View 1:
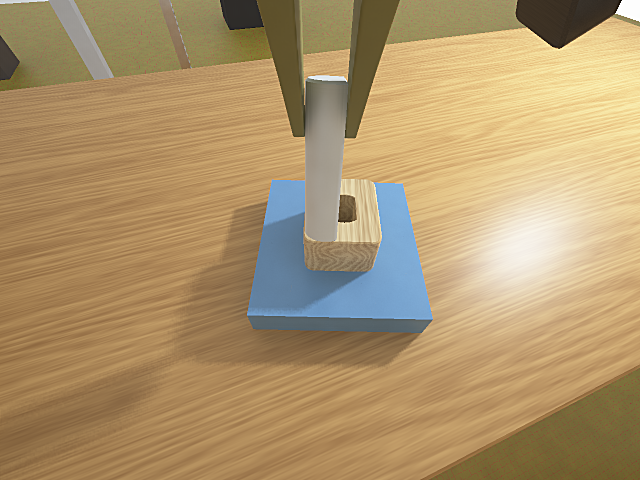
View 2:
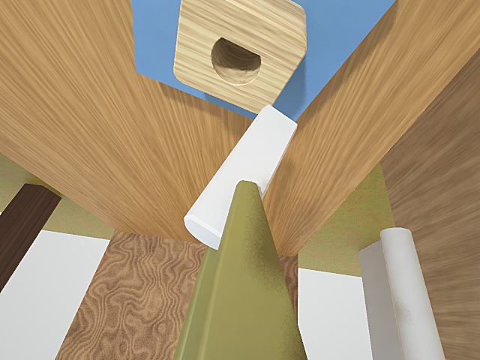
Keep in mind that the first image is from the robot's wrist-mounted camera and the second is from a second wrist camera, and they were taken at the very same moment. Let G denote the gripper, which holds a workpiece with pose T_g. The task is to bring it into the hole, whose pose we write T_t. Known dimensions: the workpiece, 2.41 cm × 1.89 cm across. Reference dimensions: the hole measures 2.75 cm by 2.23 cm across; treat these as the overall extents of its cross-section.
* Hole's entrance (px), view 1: (343,207)
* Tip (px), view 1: (324,232)
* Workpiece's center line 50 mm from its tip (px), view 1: (328,149)
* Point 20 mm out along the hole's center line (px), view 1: (346,187)
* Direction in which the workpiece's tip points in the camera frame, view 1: [-0.04, 0.82, 0.57]
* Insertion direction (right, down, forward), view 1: [-0.03, 0.60, 0.80]
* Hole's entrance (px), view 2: (235,62)
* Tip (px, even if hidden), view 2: (278,121)
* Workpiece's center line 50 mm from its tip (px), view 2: (243,179)
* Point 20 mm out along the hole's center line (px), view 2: (229,84)
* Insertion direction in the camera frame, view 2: [0.14, -0.84, 0.52]
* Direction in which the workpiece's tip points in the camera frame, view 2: [0.42, -0.70, 0.58]
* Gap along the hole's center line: 0.0147 m
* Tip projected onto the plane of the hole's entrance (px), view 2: (279,105)
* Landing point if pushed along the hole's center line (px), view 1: (324,246)

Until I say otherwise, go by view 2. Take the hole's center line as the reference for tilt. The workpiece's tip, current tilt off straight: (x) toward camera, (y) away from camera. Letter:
y

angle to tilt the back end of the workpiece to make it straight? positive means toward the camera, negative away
-5.9°

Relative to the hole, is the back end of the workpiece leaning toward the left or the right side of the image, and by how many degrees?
Toward the left side, 17.2 degrees

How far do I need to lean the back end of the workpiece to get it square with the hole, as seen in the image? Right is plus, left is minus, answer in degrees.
17.2°

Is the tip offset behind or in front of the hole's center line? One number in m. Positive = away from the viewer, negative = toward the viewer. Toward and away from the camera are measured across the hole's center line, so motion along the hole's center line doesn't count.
0.0230

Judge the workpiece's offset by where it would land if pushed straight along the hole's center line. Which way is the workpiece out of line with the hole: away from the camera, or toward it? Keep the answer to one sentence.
It is out of line away from the camera.
